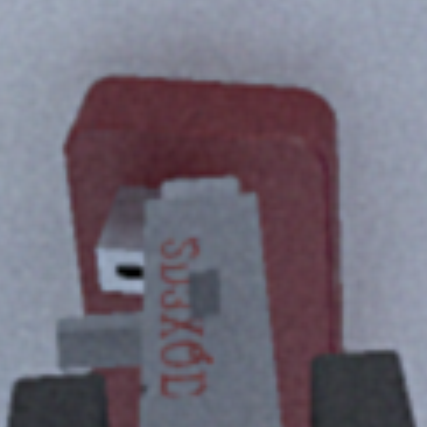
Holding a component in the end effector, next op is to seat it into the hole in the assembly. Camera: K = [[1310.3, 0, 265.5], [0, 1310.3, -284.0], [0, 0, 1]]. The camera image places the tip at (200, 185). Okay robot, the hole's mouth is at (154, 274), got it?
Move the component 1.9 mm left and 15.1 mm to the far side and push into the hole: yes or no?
No. Tilt the component's rear end 11° left and 9° to the far side, pivoting on its tip. Then make that move, and guide it straight in.

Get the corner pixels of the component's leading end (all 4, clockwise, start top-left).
(160, 181), (238, 176), (239, 189), (161, 194)

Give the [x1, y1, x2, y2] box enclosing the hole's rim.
[114, 262, 194, 285]

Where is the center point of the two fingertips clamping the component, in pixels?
(209, 408)

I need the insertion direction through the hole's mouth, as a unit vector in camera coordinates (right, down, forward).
[0.16, -0.37, 0.91]

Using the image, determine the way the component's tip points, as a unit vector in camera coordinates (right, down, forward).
[-0.08, -0.28, 0.96]

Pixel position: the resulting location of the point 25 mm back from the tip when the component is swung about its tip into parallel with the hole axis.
(137, 402)

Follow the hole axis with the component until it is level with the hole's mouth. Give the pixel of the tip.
(203, 172)

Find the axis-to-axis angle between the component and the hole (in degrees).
14°
